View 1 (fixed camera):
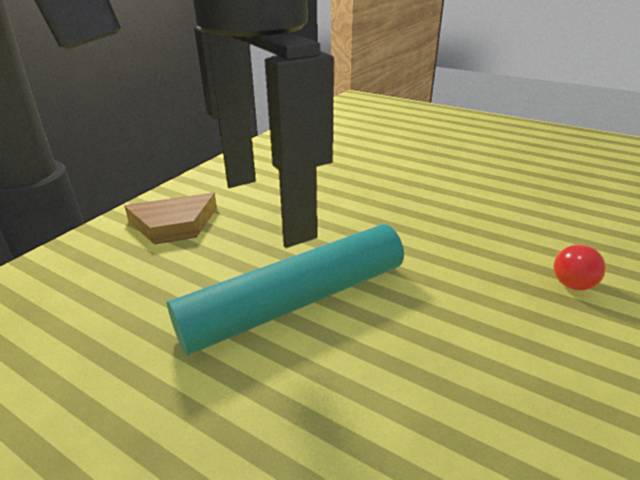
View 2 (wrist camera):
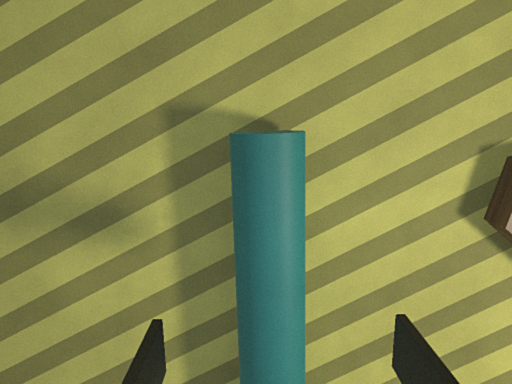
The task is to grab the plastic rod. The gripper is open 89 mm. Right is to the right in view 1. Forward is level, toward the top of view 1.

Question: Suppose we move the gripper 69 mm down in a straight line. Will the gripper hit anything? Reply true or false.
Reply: false
